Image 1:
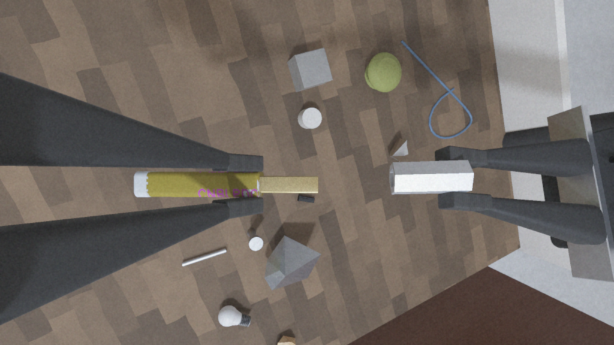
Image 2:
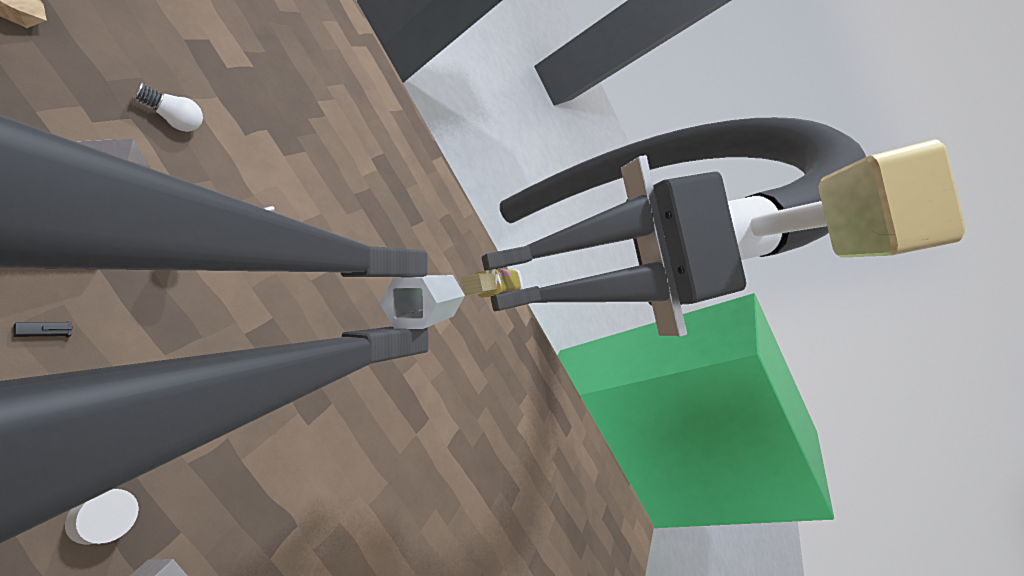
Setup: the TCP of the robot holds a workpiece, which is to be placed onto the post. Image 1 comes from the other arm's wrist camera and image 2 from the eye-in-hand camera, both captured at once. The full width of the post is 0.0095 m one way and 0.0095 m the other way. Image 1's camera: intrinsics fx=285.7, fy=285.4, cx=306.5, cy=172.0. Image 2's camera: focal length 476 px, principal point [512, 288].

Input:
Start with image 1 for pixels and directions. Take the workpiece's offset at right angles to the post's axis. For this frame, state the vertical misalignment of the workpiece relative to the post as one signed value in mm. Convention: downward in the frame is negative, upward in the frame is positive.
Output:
+3.3 mm
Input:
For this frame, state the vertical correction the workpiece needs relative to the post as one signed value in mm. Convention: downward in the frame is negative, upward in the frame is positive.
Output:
-3.3 mm
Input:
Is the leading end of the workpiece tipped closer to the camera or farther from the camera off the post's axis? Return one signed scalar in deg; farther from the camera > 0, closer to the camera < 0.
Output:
3
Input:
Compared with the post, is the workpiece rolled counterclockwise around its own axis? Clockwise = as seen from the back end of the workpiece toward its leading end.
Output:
No
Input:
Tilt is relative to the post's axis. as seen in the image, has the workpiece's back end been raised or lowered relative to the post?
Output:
it's been raised.
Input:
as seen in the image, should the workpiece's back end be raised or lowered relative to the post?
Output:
it should be lowered.
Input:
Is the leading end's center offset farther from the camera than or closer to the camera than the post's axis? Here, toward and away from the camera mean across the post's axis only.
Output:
Farther
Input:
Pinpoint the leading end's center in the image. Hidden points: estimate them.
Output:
[391, 178]
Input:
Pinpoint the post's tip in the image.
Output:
[318, 184]
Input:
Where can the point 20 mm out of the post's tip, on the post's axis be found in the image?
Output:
[353, 184]
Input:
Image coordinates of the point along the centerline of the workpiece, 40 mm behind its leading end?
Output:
[466, 176]
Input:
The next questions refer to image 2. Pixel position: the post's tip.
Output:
[471, 284]
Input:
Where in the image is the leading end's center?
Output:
[441, 295]
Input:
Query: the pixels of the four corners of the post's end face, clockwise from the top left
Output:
[460, 277], [478, 273], [483, 292], [464, 296]
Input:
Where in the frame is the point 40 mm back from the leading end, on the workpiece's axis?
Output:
[408, 303]
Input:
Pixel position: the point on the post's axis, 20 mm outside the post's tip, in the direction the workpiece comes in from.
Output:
[459, 285]
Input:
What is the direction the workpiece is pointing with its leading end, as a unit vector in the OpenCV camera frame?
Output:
[0.13, -0.04, 0.99]
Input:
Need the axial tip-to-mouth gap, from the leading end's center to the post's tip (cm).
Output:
4.20 cm
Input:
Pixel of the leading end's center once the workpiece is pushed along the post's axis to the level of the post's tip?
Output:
[470, 291]
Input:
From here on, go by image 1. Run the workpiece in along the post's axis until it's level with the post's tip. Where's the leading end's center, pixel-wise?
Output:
[318, 178]
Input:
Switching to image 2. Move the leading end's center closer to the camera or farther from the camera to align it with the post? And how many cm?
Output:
Closer, 0.13 cm
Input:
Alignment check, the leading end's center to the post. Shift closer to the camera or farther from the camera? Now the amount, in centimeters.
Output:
Closer, 0.13 cm
